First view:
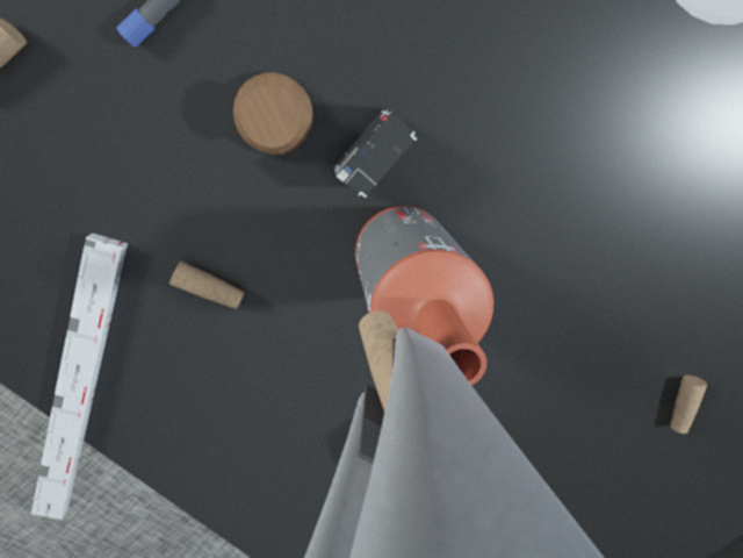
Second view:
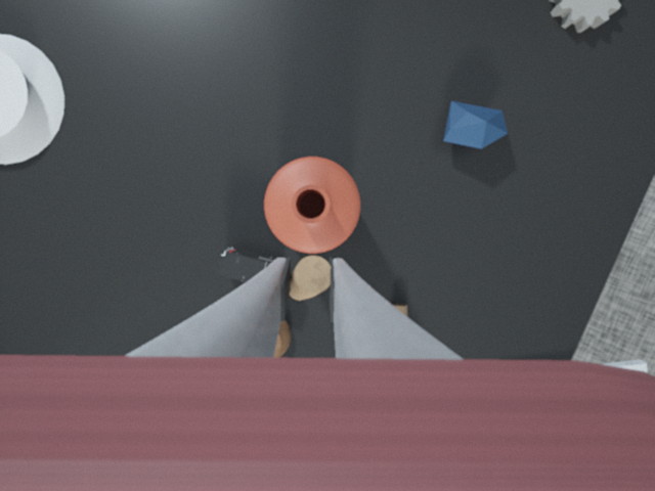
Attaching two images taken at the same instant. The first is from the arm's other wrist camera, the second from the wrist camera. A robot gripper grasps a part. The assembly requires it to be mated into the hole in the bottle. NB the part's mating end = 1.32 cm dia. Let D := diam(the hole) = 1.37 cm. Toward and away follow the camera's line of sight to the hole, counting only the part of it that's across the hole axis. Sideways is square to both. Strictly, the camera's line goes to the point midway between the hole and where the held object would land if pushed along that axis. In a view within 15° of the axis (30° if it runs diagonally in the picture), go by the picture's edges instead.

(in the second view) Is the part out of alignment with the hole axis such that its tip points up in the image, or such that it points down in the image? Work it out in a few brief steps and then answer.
Tip at (299, 288)
30 mm back along its center line: (310, 277)
If it were straight, that would be at (296, 301)
The difference has a component of 22.8 px up in the image
At about 2.59 px/mm, that's 22.8 / 2.59 = 8.8 mm
Its back end leans asin(8.8 / 30) = 17° that way, so its tip points down in the image
So: down
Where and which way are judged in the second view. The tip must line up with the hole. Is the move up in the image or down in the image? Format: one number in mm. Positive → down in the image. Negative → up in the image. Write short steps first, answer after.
Tip at (299, 288), hole at (310, 204)
Gap along the axis ≈ 7.7 mm
Pushed straight in, it lands at (300, 285)
Its miss has a component of 81.4 px down in the image
Scale that way ≈ 2.17 px/mm
Offset = 81.4 / 2.17 = 37.5 mm
So: -37.5
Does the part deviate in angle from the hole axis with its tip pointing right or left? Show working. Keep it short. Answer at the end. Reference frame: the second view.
Tip at (299, 288)
30 mm back along its center line: (310, 277)
If it were straight, that would be at (296, 301)
The difference has a component of 14.2 px right
At about 2.62 px/mm, that's 14.2 / 2.62 = 5.4 mm
Its back end leans asin(5.4 / 30) = 10° that way, so its tip points left
So: left
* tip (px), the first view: (375, 323)
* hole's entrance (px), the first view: (461, 366)
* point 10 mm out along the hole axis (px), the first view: (469, 381)
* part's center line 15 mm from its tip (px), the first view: (389, 357)
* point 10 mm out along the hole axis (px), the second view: (310, 203)
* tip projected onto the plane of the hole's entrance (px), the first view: (372, 313)
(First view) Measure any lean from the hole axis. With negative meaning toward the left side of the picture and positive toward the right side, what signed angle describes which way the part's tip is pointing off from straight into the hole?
-3°
